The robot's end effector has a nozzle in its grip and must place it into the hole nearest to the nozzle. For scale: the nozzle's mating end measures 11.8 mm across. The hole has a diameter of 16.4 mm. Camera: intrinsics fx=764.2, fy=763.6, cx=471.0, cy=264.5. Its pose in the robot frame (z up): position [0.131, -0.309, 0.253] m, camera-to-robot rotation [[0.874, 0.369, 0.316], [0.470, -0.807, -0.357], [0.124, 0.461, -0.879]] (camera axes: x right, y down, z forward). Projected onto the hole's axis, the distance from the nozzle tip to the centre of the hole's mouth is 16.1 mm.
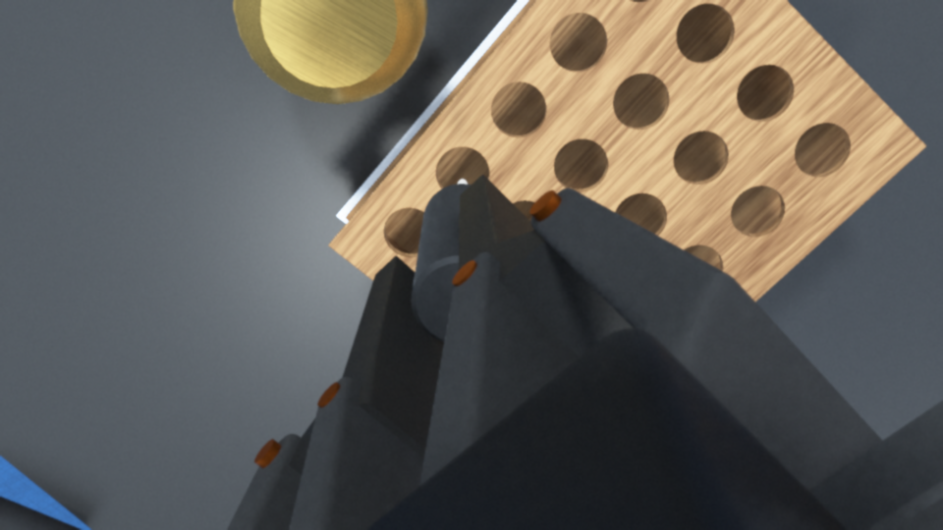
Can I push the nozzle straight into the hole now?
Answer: No. Swing the nozzle's back end 3 degrees toward the top of the picture, pivoting on its leading end. Then slide it straight in.
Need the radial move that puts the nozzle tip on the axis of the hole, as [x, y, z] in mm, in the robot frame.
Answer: [0.1, -1.1, 0.1]
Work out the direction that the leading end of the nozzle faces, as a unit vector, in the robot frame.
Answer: [0.14, -0.01, -0.99]
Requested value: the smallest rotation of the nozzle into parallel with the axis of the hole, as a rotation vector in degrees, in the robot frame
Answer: [-2, -3, 0]
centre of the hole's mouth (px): (462, 173)
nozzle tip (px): (462, 183)
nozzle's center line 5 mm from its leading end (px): (462, 188)
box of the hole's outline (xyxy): [435, 146, 489, 199]
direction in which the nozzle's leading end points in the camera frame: [-0.01, -0.39, 0.92]
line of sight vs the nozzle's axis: 17 degrees
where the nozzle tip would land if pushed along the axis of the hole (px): (464, 169)
